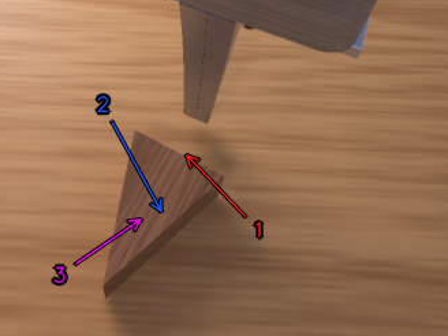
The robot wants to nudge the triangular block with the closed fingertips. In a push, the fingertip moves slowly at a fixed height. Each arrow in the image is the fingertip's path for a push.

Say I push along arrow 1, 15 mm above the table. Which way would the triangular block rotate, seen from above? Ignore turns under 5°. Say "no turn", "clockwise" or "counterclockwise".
counterclockwise
